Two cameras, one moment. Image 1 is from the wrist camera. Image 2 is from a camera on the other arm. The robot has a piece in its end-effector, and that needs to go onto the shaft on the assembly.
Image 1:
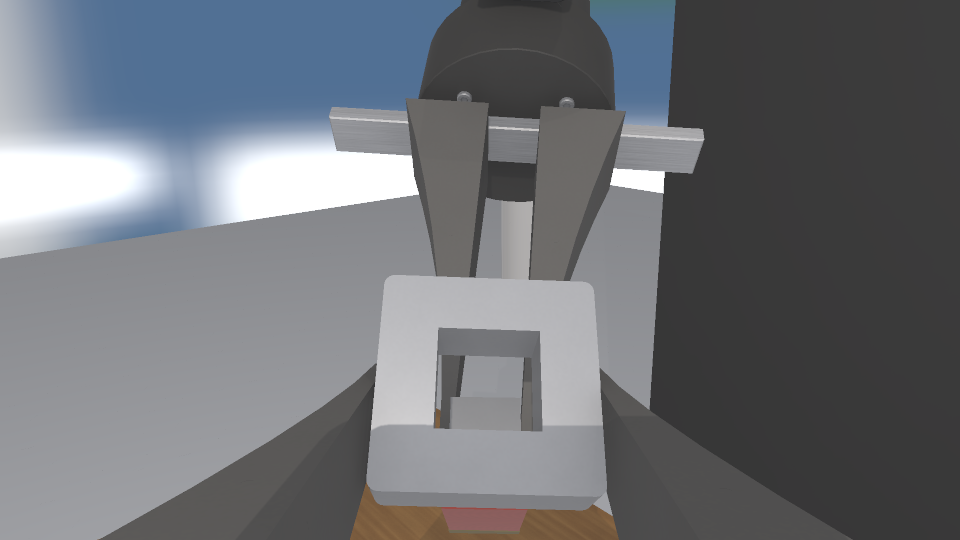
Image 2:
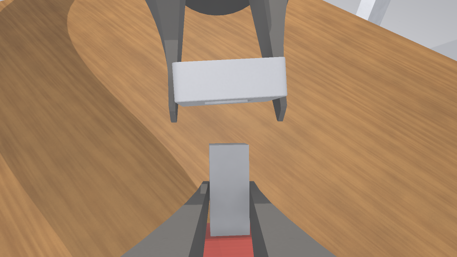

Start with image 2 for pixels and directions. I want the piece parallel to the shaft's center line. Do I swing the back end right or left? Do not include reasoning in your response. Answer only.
Right
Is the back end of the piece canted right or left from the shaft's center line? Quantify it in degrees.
Left, 3°
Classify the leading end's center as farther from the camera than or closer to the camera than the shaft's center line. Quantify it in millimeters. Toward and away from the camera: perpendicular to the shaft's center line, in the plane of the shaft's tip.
Closer, 2 mm
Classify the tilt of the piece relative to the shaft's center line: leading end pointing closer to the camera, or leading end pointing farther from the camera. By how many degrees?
Farther, 2°
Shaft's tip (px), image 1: (485, 432)
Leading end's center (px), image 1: (484, 401)
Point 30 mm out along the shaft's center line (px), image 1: (485, 392)
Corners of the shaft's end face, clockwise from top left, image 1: (450, 396), (520, 397), (521, 469), (448, 468)
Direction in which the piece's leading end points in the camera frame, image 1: [-0.05, 0.47, 0.88]
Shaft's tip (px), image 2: (227, 144)
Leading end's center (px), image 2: (227, 101)
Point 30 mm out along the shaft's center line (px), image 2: (226, 73)
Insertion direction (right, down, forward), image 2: [0.01, 1.00, 0.00]
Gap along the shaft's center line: 18 mm
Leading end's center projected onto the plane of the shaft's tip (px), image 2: (228, 144)
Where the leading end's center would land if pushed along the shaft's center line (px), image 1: (484, 423)
